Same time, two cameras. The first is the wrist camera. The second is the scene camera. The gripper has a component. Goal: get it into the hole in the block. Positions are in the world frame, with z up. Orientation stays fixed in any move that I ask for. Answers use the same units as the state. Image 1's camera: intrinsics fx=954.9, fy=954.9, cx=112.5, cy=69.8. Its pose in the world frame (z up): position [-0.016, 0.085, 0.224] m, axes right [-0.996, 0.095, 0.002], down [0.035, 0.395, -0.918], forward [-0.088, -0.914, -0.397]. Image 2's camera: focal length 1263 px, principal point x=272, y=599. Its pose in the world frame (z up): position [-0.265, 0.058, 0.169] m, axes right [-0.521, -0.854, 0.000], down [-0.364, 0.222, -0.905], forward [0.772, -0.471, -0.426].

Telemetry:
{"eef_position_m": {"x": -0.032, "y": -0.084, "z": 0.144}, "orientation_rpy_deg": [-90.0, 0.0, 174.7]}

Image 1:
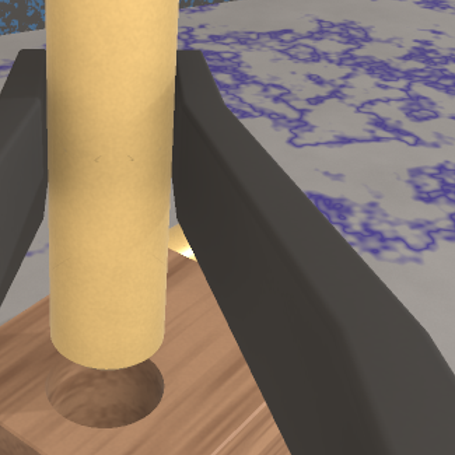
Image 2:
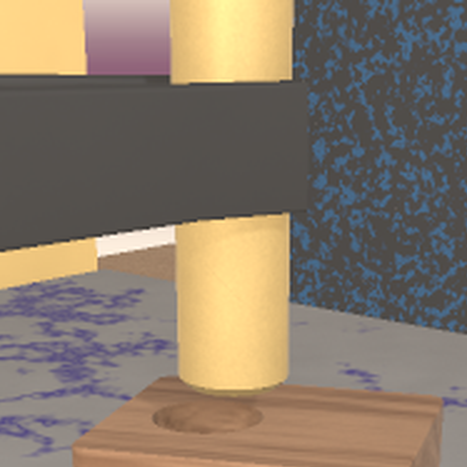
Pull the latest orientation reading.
[-90.0, 0.0, 174.7]
